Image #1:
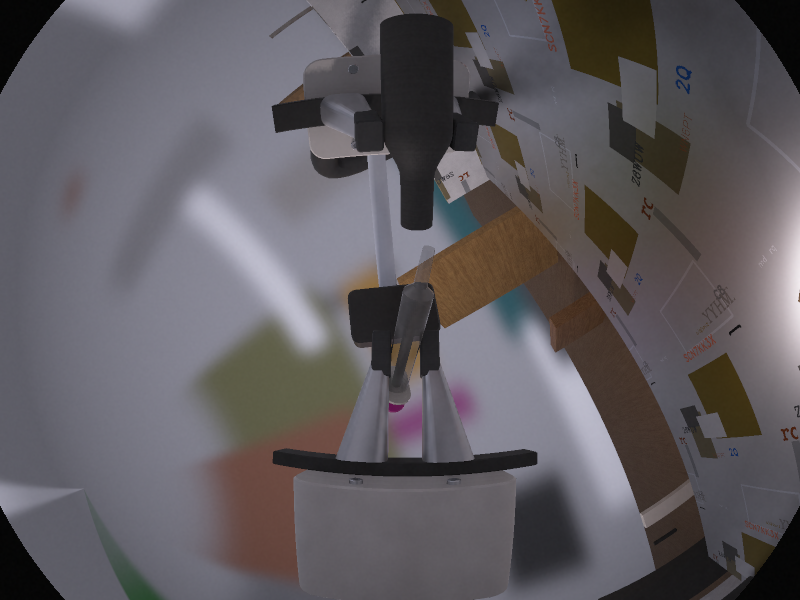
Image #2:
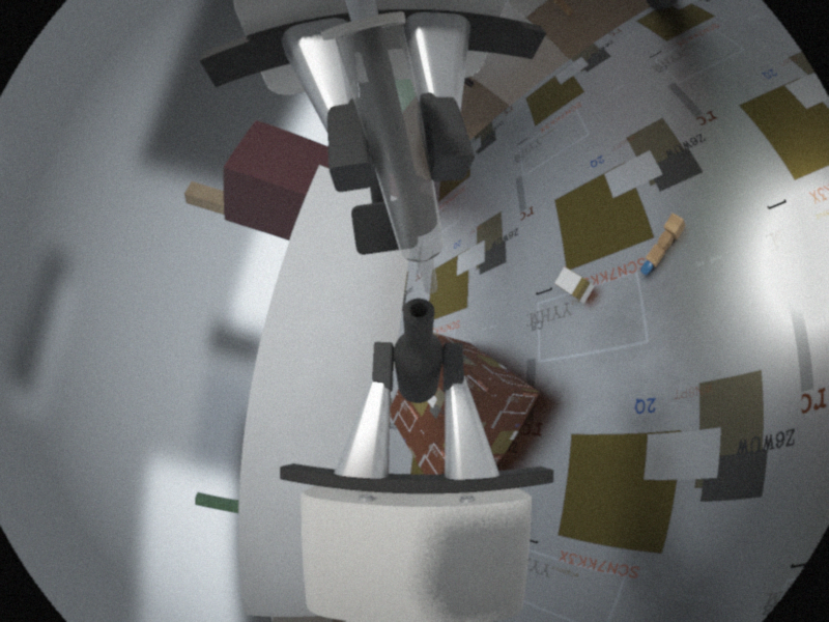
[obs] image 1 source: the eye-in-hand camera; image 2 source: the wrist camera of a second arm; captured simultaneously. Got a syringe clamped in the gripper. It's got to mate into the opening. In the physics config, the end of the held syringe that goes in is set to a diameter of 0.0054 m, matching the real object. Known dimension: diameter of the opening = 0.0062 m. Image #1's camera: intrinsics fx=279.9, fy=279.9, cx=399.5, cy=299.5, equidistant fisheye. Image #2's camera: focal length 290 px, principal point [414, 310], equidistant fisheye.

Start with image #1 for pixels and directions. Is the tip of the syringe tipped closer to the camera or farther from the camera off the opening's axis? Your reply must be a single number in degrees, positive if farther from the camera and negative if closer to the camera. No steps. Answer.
1
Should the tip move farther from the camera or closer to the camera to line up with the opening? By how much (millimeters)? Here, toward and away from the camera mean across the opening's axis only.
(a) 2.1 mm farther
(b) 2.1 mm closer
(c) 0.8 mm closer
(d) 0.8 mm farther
a
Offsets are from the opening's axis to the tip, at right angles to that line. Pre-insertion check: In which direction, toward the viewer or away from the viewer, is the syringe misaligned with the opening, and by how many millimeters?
Toward the viewer, 2.1 mm
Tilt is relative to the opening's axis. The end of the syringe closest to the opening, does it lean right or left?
It leans right.
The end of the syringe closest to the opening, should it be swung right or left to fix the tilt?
It should be swung left.
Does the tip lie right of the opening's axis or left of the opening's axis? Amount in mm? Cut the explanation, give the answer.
right, 4.5 mm
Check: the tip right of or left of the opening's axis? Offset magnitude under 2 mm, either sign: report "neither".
right
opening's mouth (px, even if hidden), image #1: [416, 225]
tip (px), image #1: [429, 248]
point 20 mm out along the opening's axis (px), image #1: [415, 275]
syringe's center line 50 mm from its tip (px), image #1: [404, 350]
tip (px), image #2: [430, 288]
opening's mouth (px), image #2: [418, 310]
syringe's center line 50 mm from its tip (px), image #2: [396, 139]
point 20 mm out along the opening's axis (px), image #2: [419, 268]
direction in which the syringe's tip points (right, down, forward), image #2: [0.18, 0.56, 0.81]
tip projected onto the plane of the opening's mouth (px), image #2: [429, 302]
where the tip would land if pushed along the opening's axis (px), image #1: [429, 228]
